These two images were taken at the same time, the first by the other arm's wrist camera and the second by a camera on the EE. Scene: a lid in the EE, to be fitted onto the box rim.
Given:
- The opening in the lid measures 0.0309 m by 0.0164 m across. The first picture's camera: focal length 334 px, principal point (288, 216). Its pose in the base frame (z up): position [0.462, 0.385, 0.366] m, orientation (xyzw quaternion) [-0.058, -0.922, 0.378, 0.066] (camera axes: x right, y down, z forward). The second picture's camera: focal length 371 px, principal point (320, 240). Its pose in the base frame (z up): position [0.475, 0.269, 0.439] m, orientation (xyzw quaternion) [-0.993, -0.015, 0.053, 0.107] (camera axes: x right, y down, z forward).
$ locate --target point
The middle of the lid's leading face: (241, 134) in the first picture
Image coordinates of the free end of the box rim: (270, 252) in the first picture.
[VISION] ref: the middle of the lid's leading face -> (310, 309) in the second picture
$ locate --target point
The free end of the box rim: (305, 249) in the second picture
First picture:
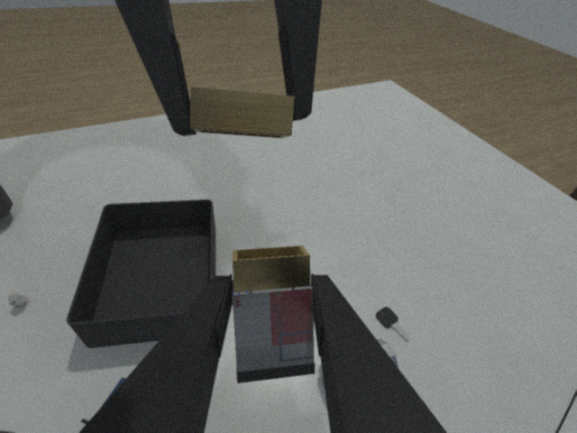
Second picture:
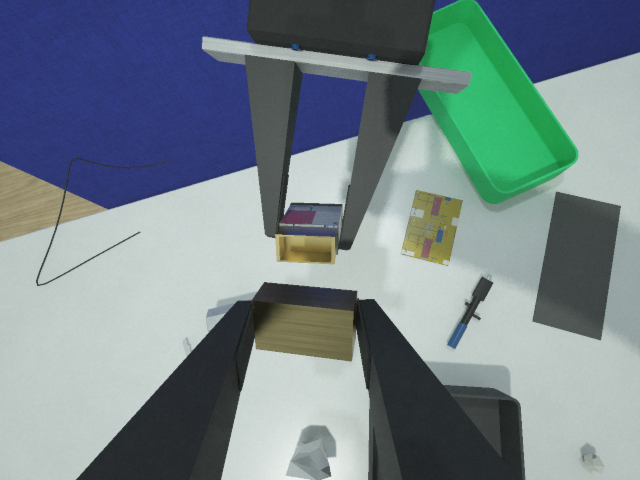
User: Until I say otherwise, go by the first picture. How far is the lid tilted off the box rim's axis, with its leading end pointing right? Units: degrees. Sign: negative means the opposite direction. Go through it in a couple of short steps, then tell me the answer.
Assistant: Leading end at (241, 134)
10 mm back along its center line: (242, 106)
If it were straight, that would be at (240, 106)
The difference has a component of 2.4 px right
At about 2.69 px/mm, that's 2.4 / 2.69 = 0.9 mm
Its rear end leans asin(0.9 / 10) = 5° that way, so its leading end points left
Answer: -5
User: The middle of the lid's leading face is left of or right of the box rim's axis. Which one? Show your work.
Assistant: Leading end at (241, 134), box rim at (270, 252)
Gap along the axis ≈ 46.1 mm
Pushed straight on, it lands at (247, 251)
Its miss has a component of 22.2 px left
Scale that way ≈ 2.51 px/mm
Offset = 22.2 / 2.51 = 8.8 mm
Answer: left
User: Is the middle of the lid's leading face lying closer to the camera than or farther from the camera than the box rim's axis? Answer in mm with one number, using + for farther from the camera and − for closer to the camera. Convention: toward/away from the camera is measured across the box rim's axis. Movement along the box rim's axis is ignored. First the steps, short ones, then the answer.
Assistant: The first picture: leading end at (241, 134), box rim at (270, 252)
The second picture: leading end at (310, 309), box rim at (305, 249)
Let g be the gap along the axis, d the offset away from the first picture's camera, and s the offset to the right in the first picture
s ≈ -8.8 mm
In the first picture it looks 45.1 mm out along the axis: 0.96 g + 0.28 d + 0.01 s = 45.1
In the second picture it looks 20.9 mm out along the axis: 0.44 g + 0.87 d + 0.24 s = 20.9
Solving: g = 46.2 mm, d = 3.1 mm
Answer: +3.1
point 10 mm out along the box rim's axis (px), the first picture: (269, 227)
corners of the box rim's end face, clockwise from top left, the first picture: (232, 250), (302, 245), (310, 255), (232, 260)
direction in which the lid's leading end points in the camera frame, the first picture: [-0.06, 0.98, 0.17]
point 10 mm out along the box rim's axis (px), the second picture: (302, 258)
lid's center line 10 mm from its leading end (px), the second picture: (304, 325)
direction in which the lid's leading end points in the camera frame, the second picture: [0.20, -0.38, 0.91]
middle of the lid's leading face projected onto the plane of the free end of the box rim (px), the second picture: (322, 257)
